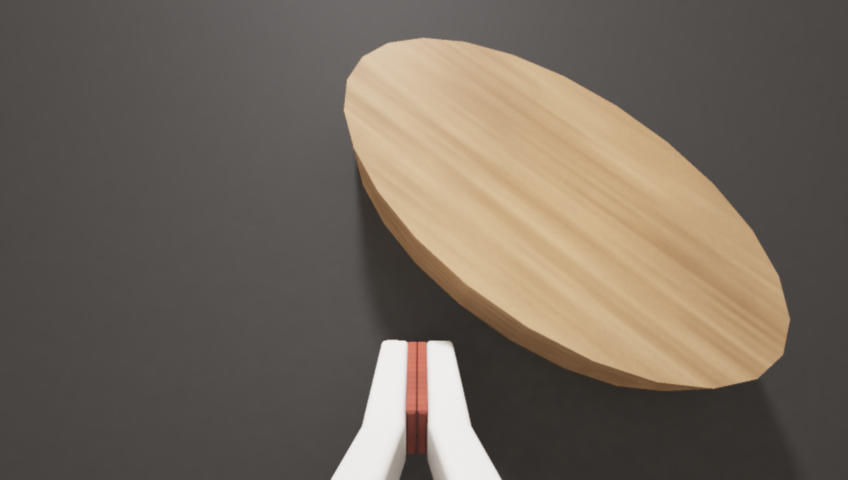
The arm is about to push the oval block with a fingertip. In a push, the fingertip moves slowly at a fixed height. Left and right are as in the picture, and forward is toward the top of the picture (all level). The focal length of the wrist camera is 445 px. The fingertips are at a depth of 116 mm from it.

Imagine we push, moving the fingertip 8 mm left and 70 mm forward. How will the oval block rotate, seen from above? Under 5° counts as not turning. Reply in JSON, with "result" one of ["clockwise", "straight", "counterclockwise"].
{"result": "clockwise"}
